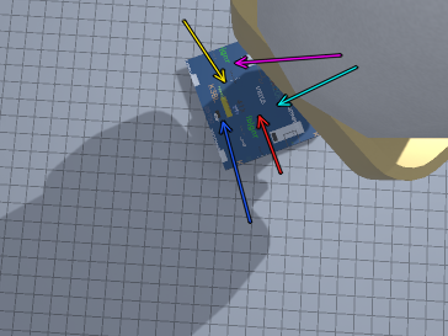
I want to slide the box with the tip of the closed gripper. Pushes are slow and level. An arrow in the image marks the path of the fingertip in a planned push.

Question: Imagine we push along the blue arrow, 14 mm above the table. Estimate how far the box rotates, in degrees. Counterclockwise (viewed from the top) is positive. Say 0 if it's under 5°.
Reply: -24
